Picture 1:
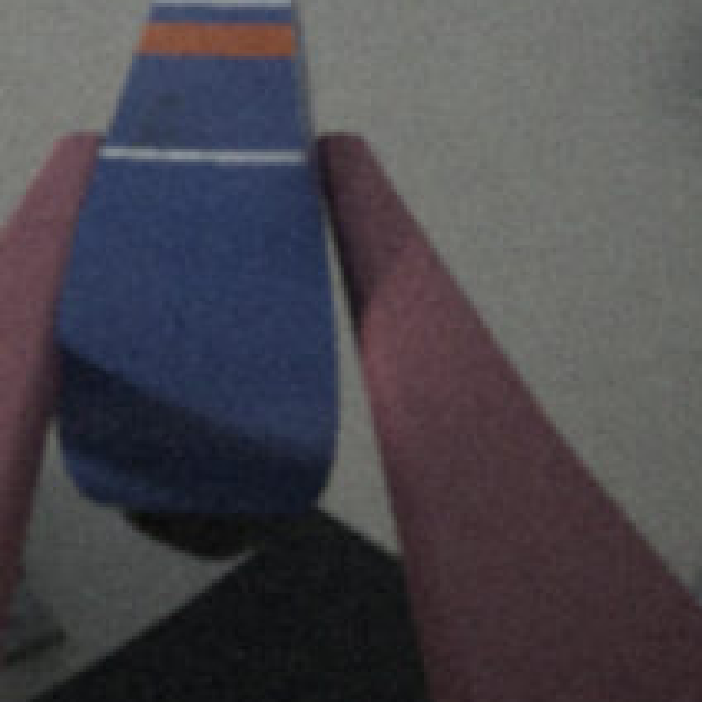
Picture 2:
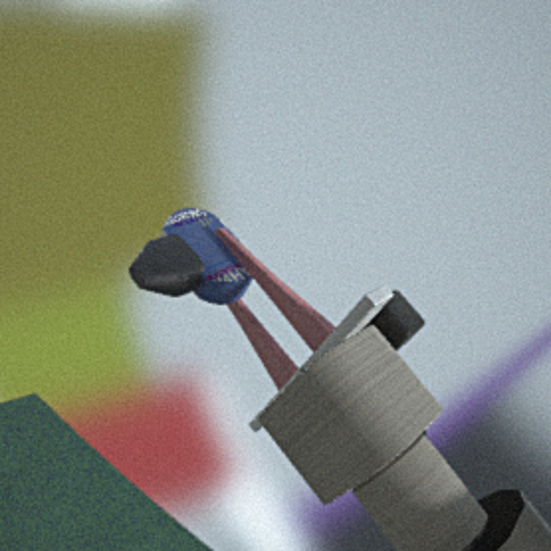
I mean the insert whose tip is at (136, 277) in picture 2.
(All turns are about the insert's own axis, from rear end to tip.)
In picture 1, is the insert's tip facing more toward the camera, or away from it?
away

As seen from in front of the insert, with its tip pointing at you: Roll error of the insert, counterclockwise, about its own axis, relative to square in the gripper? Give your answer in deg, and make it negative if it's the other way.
+3
